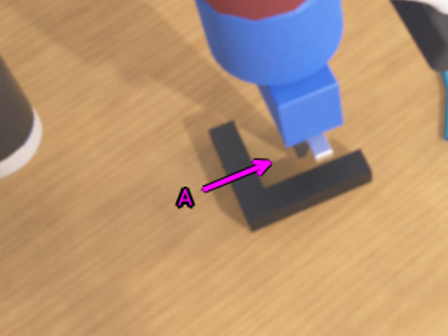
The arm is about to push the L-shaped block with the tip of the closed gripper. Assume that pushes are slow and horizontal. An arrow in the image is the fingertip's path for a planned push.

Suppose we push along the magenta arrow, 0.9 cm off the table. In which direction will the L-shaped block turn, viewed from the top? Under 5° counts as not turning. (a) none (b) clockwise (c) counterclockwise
b

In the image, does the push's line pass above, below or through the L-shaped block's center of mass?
Above it

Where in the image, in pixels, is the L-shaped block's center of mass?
(278, 179)

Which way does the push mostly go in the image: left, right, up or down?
right

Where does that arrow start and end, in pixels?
From (204, 189) to (268, 163)
